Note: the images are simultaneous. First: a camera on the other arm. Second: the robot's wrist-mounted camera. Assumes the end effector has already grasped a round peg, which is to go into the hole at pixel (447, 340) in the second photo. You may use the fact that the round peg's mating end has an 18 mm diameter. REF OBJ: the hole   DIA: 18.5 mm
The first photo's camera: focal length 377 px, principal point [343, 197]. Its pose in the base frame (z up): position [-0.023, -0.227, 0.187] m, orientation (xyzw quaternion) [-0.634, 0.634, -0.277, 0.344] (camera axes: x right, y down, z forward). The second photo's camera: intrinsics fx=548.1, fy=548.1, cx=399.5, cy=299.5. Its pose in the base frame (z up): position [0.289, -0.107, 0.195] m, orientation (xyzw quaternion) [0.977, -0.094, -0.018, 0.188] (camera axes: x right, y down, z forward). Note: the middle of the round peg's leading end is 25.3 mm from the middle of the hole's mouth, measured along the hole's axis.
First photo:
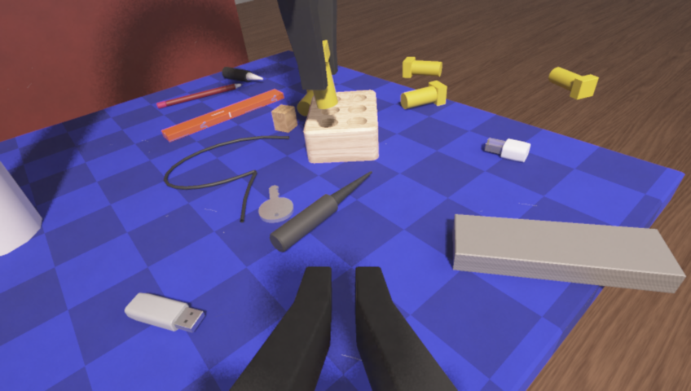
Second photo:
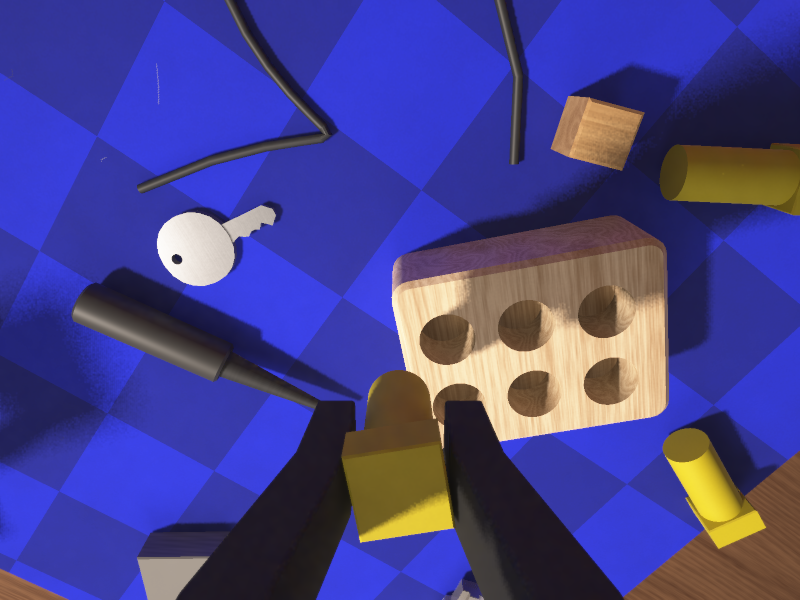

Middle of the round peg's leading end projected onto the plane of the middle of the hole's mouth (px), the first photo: [330, 131]
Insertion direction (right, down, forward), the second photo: [0.00, -0.37, 0.93]
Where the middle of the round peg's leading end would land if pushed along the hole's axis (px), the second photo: [399, 358]
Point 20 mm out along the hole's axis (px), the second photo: [452, 369]
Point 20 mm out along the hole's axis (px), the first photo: [325, 102]
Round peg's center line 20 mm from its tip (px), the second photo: [399, 431]

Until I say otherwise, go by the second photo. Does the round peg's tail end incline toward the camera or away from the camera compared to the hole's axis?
Toward
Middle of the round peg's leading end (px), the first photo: [327, 104]

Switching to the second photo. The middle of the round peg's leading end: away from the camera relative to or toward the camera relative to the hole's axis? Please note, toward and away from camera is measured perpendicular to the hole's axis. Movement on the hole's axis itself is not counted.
Away

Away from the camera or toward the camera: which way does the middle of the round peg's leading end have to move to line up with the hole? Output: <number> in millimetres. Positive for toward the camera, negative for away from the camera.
5.2
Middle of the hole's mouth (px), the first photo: [328, 123]
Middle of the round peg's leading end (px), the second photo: [399, 399]

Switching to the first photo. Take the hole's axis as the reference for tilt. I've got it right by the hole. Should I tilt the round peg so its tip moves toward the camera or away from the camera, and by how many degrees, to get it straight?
Tip away from the camera, 3°
